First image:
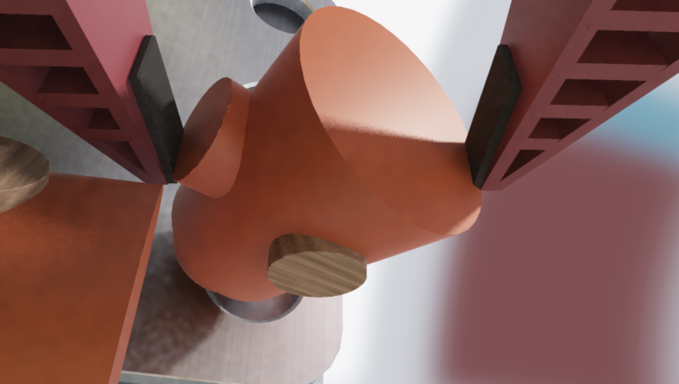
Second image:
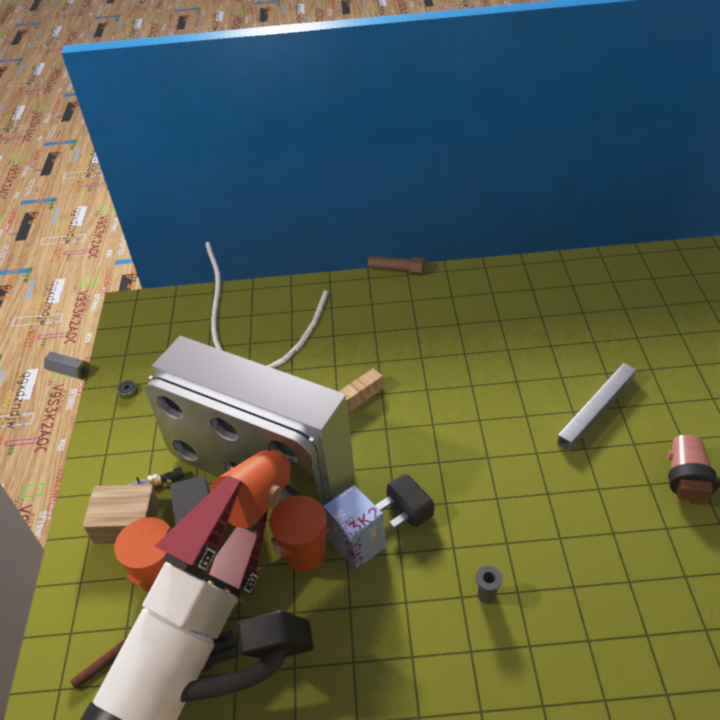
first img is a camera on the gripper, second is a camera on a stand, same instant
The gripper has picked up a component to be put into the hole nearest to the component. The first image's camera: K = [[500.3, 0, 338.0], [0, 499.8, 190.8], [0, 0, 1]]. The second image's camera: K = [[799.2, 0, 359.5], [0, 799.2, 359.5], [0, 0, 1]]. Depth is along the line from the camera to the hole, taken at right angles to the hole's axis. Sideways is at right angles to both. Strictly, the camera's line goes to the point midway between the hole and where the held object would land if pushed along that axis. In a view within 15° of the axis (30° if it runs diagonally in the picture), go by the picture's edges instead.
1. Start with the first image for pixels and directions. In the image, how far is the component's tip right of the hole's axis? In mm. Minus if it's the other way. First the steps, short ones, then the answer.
Leading end at (218, 246), hole at (256, 270)
Gap along the axis ≈ 4.6 mm
Pushed straight in, it lands at (215, 254)
Its miss has a component of 44.2 px left
Scale that way ≈ 3.76 px/mm
Offset = 44.2 / 3.76 = 11.8 mm
Answer: -11.8
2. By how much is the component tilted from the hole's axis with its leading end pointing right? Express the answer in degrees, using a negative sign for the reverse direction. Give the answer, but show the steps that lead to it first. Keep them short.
Leading end at (218, 246)
50 mm back along its center line: (350, 151)
If it were straight, that would be at (270, 118)
The difference has a component of 86.4 px right
At about 5.24 px/mm, that's 86.4 / 5.24 = 16.5 mm
Its rear end leans asin(16.5 / 50) = 19° that way, so its leading end points left
Answer: -19
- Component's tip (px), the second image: (278, 463)
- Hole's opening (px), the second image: (282, 452)
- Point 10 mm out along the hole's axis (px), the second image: (275, 460)
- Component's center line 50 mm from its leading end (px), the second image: (244, 493)
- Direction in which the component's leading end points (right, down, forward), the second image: [0.46, -0.38, 0.80]
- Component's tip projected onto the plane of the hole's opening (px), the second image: (281, 459)
